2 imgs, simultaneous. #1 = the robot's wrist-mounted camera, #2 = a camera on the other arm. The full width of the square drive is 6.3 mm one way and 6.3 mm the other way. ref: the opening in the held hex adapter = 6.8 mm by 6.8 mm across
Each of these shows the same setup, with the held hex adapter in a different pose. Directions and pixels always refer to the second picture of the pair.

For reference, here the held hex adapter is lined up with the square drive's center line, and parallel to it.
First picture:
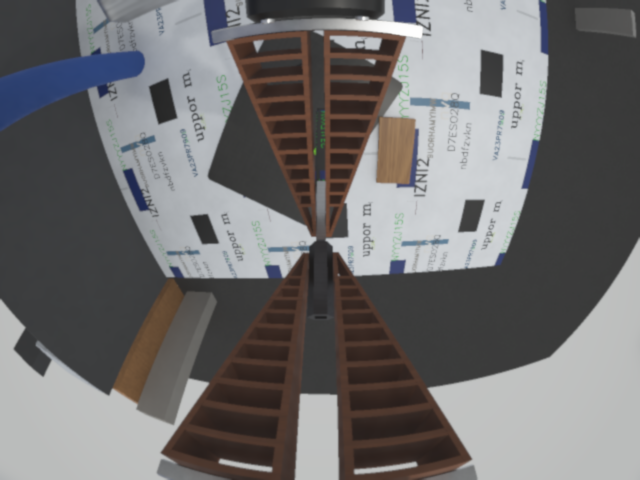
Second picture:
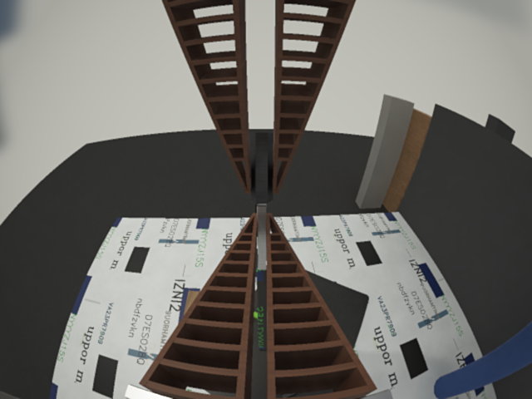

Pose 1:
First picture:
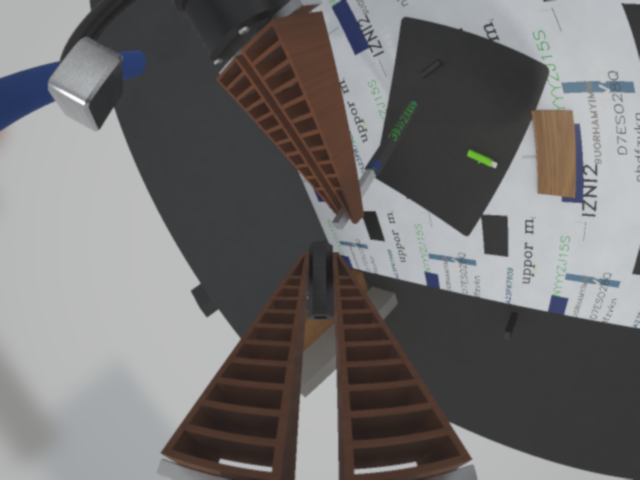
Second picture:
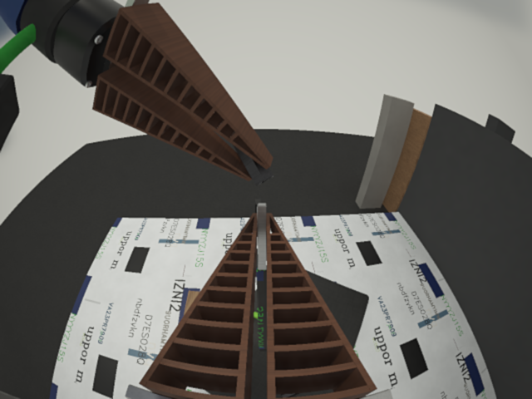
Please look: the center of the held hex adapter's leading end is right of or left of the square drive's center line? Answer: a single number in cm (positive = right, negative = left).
0.23

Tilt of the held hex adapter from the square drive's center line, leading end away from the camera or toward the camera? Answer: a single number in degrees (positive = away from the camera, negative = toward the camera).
-13.3

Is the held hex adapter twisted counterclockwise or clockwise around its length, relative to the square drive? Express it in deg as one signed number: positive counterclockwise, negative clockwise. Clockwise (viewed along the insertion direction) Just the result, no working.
-30.2
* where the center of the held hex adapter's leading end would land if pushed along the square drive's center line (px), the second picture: (265, 204)

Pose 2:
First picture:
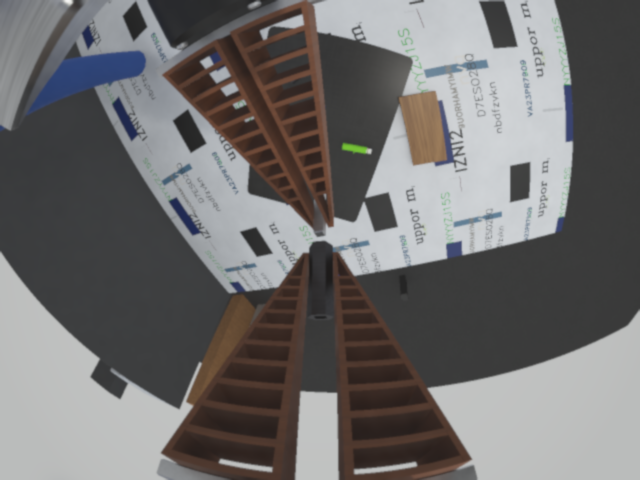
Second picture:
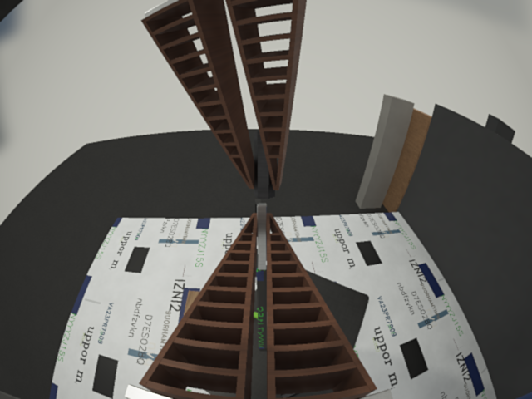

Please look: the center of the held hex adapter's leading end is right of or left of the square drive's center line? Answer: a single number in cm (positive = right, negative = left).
0.20

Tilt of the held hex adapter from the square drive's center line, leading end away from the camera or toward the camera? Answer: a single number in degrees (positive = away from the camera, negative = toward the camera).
0.0

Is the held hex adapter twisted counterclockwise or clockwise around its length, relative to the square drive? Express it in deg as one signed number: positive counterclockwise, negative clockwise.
-8.9
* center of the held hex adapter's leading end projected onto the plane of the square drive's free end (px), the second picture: (264, 201)

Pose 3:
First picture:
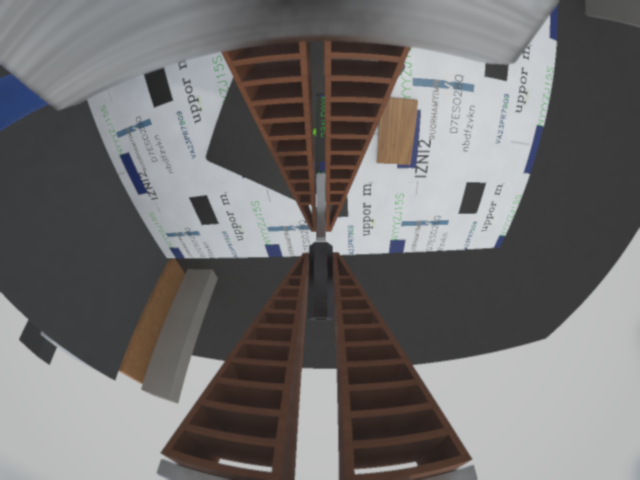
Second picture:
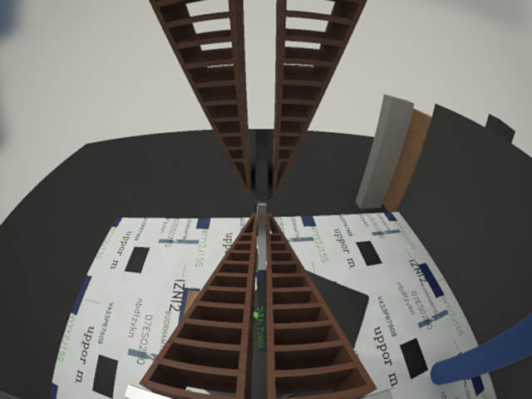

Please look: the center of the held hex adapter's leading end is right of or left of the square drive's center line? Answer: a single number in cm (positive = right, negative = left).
0.01

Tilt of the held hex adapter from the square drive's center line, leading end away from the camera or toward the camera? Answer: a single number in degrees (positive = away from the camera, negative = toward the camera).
0.0

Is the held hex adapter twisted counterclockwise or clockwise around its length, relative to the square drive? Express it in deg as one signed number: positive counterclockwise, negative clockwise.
0.0
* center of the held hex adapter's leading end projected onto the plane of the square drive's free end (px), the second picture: (262, 204)

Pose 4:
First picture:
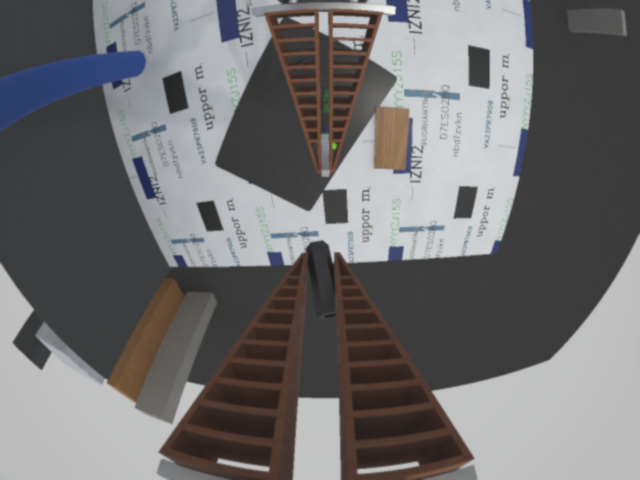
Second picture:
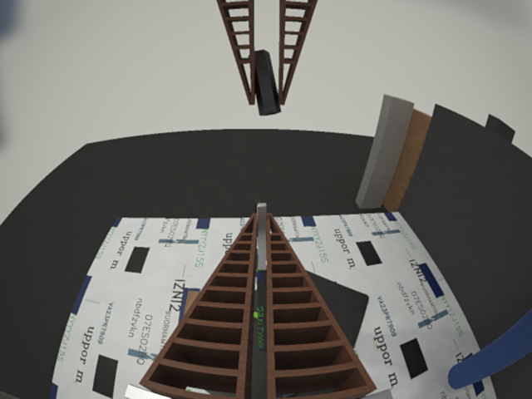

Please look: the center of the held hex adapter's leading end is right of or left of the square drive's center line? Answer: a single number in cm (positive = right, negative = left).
0.58

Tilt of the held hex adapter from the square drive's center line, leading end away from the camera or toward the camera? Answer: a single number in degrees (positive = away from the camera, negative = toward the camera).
0.2

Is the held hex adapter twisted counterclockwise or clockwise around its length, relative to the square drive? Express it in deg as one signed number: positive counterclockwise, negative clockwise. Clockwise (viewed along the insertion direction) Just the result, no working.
0.1
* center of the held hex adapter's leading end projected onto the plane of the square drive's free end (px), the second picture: (270, 202)

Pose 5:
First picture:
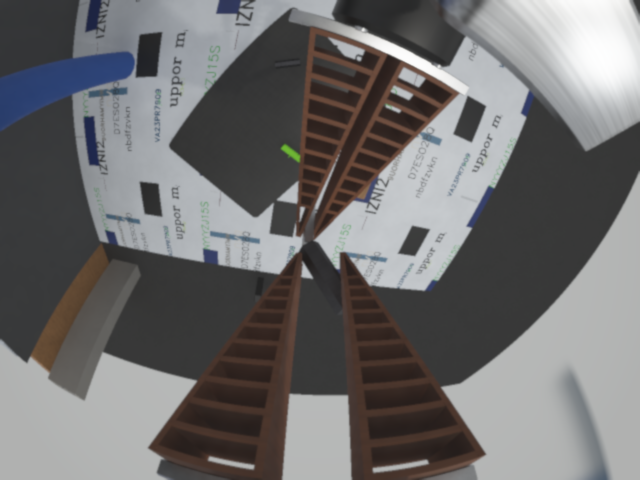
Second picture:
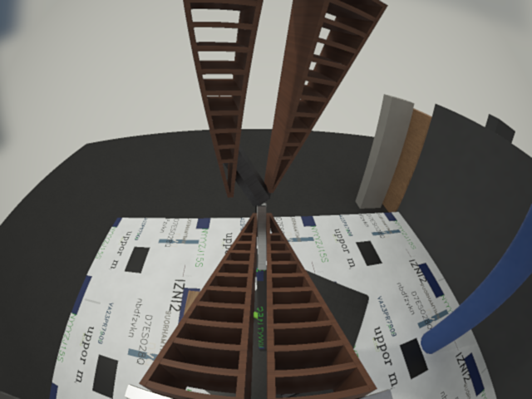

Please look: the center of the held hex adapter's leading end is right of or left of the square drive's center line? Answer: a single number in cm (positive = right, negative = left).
0.03

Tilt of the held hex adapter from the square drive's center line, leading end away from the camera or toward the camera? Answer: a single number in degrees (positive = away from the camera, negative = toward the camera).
10.1

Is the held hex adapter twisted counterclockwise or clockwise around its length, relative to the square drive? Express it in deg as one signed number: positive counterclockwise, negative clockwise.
19.6
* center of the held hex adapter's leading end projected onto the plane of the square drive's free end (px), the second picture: (262, 205)
